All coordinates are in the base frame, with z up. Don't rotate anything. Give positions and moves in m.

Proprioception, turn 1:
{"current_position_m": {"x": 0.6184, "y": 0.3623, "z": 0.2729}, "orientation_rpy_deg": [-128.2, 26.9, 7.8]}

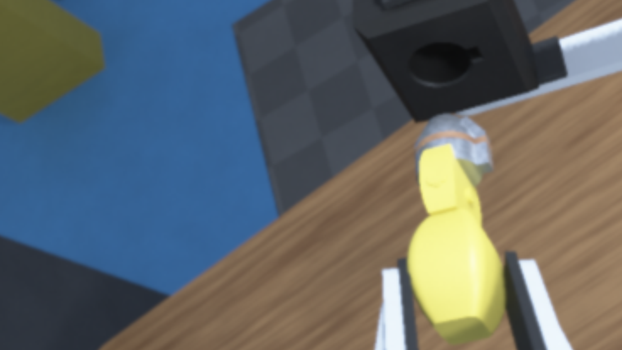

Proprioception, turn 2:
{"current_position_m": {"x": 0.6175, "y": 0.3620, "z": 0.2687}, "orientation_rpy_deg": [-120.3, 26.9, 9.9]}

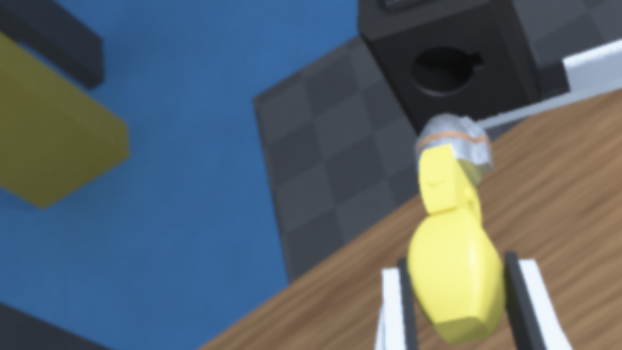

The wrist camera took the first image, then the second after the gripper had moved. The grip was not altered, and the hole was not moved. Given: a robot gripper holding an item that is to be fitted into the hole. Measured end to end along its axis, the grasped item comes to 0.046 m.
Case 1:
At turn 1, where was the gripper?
{"x": 0.6184, "y": 0.3623, "z": 0.2729}
